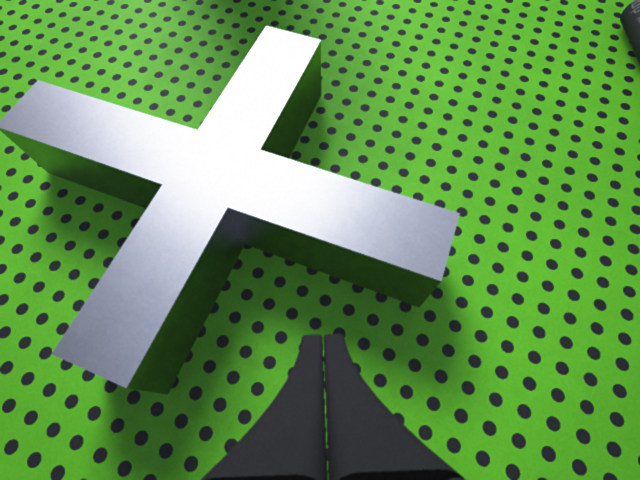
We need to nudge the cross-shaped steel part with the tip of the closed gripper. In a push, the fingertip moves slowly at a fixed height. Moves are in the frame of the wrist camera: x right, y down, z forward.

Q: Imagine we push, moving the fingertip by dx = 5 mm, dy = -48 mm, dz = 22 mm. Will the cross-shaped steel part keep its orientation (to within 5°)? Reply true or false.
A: false

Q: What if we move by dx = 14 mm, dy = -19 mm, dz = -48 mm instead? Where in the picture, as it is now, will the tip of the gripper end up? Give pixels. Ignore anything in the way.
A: (418, 325)

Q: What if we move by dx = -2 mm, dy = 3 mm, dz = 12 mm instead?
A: (317, 354)

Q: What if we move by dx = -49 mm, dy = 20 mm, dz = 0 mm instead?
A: (143, 432)

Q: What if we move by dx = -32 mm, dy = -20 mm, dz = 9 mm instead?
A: (212, 280)

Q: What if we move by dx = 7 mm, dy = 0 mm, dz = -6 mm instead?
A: (350, 364)
